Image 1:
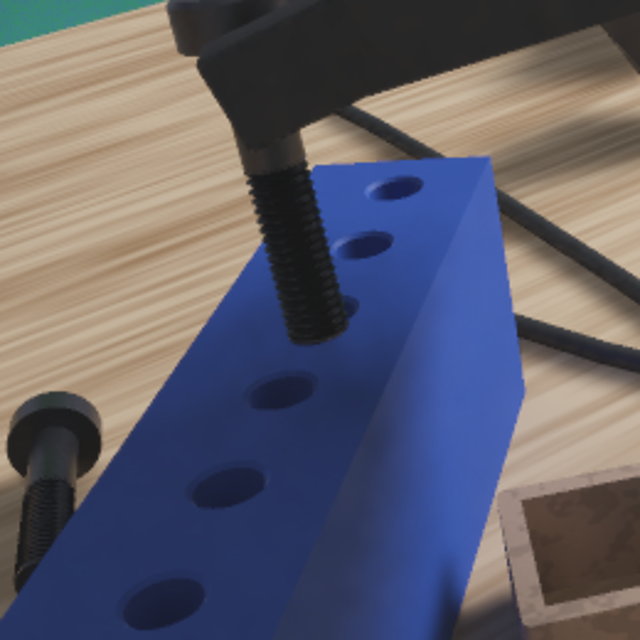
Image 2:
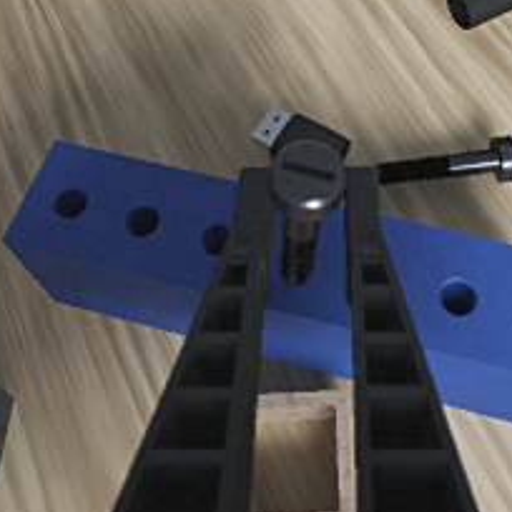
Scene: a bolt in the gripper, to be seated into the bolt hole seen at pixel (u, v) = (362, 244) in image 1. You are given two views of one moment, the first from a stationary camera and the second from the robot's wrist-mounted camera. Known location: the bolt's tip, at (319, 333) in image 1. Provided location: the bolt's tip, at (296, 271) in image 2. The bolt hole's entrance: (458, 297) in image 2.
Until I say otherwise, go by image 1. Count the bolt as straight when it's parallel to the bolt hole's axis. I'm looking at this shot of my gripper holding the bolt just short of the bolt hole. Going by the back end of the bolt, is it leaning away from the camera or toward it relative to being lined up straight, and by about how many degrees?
Away from the camera, 5.9°
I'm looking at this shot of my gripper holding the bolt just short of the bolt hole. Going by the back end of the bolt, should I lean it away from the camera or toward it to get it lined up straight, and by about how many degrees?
Toward the camera, 5.9°
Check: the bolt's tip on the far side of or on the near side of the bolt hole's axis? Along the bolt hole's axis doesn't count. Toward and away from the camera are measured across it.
Near side
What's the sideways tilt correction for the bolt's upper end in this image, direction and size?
Right, 2.9°
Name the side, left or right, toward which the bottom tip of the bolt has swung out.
right
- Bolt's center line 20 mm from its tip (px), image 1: (281, 186)
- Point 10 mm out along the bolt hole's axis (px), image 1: (351, 184)
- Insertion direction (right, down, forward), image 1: [0.09, 0.91, 0.39]
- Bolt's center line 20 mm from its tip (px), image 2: (300, 232)
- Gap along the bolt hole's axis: 6.8 mm
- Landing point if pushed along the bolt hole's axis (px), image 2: (297, 281)
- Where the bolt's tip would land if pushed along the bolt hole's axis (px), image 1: (328, 379)
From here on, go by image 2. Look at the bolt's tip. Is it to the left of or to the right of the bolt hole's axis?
Left
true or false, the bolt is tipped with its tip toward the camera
true
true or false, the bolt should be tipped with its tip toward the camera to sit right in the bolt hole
false
